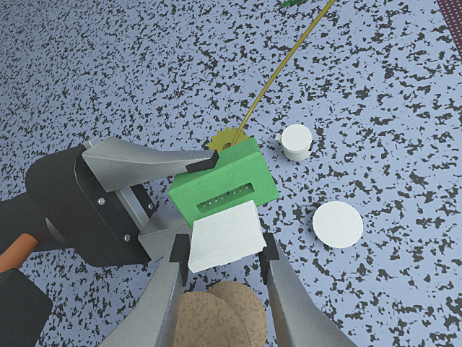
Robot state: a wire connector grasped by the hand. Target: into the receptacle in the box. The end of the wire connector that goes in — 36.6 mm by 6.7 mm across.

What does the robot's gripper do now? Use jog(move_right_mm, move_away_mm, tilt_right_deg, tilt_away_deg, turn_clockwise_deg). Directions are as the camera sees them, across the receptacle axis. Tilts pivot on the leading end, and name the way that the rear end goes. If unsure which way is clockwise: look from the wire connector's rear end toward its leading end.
jog(0.2, -2.7, -1, -6, -2)

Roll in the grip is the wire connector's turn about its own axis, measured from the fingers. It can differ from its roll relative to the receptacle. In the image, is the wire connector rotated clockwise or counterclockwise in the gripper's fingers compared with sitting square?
counterclockwise

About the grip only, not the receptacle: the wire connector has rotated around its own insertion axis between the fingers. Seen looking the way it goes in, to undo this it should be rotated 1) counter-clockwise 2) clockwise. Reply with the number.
2
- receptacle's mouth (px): [225, 198]
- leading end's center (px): [224, 214]
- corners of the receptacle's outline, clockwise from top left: [195, 205], [250, 181], [255, 191], [201, 213]
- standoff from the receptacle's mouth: 13 mm
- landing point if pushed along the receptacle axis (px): [224, 202]
